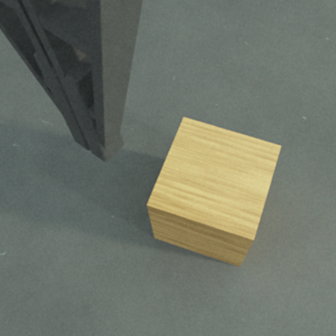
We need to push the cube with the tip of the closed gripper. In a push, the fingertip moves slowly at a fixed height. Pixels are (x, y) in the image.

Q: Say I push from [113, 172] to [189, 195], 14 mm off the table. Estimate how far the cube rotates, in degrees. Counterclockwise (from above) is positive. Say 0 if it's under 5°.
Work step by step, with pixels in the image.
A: In the image, it goes mostly right.
The center of mass is at [213, 195]. Projected to the push's height, it's at [212, 202].
The push's line passes through the center of mass.
Pushing right, through the center of mass, slides it with almost no turn.
Answer: 0
